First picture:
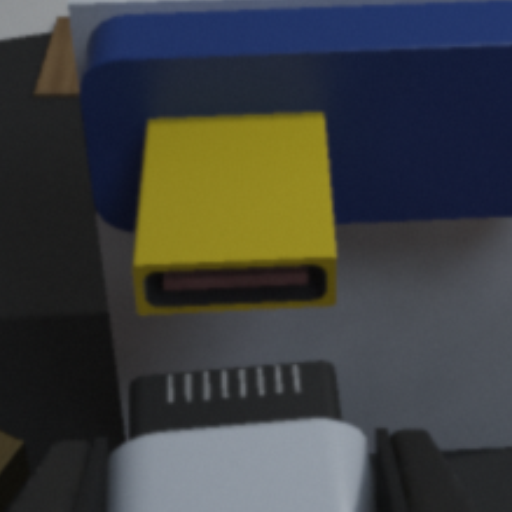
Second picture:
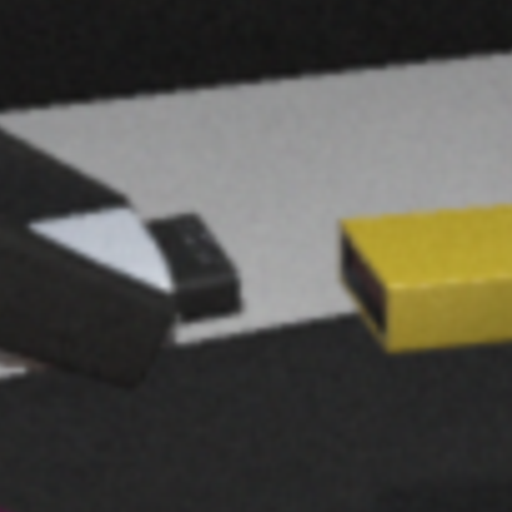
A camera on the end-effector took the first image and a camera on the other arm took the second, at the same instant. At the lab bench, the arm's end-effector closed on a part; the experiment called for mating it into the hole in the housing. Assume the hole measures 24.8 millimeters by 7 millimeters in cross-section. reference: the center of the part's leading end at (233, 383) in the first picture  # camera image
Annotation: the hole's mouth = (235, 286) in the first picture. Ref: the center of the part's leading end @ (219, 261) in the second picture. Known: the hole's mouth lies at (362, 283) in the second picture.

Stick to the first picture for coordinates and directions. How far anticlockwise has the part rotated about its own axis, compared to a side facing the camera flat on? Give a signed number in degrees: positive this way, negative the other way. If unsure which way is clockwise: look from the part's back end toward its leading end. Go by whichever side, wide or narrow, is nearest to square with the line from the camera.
-1
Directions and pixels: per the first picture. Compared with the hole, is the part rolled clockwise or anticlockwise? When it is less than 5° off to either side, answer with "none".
none
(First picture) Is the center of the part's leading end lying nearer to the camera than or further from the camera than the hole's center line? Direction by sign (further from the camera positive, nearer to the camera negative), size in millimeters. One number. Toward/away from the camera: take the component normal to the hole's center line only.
-5.1
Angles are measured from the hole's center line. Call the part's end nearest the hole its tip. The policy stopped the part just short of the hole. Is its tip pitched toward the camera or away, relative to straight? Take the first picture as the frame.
Its tip is pitched toward the camera.
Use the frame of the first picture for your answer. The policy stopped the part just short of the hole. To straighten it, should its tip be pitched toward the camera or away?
Its tip should be pitched away from the camera.
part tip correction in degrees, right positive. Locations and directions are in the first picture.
4
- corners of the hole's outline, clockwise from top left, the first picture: (141, 271), (327, 263), (327, 300), (146, 308)
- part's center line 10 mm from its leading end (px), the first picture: (238, 463)
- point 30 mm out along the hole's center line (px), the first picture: (234, 492)
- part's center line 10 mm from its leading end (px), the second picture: (145, 275)
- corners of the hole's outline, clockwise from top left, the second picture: (340, 228), (385, 292), (385, 341), (341, 275)
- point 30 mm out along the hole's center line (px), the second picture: (142, 304)
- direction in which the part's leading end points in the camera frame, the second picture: [0.97, -0.17, 0.18]
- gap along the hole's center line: 19.5 mm
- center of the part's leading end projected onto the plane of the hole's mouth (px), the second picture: (362, 248)
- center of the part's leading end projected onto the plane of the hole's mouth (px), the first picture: (234, 259)
